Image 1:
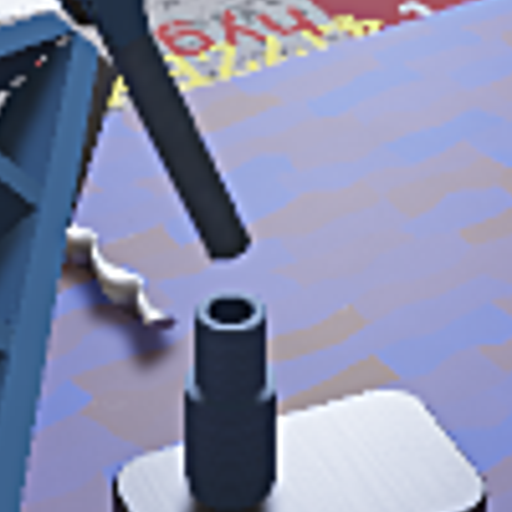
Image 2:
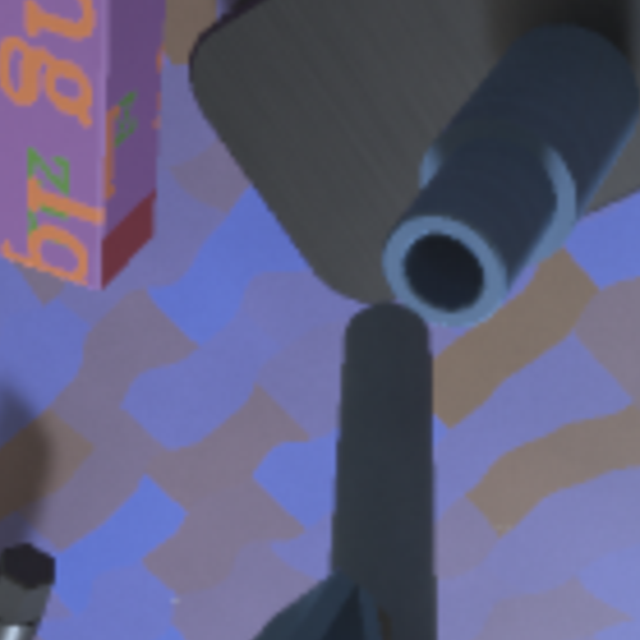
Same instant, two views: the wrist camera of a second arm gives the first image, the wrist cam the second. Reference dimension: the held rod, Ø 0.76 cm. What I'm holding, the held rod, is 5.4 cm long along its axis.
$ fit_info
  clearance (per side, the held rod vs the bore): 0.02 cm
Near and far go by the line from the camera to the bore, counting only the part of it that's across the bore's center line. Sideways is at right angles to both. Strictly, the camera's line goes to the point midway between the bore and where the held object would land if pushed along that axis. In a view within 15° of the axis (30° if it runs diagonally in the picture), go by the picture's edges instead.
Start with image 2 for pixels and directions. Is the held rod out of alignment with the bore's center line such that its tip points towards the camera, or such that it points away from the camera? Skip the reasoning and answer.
Away
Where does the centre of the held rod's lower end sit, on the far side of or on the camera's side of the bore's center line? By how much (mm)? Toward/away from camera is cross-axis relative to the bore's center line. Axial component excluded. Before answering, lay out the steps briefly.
Image 2: tip at (387, 341), bore at (442, 272)
Image 1: tip at (229, 247), bore at (230, 310)
Let g be the gap along the axis, d the offset away from image 2's camera, and s the offset to the right in image 2
s ≈ -0.5 mm
In image 2 it looks 7.5 mm out along the axis: 0.6 g + 0.8 d = 7.5
In image 1 it looks -0.2 mm across the axis (right is positive): 0.67 d - 0.74 s = -0.2
Solving: g = 13.6 mm, d = -0.9 mm
Answer: Camera's side, 0.9 mm
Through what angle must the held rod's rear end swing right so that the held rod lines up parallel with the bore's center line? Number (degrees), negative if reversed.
-16
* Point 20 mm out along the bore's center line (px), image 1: (230, 213)
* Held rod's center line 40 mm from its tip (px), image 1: (133, 49)
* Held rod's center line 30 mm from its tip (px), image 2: (383, 546)
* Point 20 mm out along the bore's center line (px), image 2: (359, 389)
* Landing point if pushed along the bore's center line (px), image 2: (442, 263)
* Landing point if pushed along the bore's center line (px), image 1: (229, 313)
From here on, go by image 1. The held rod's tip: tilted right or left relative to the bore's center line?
Right
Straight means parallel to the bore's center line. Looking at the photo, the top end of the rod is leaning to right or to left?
left
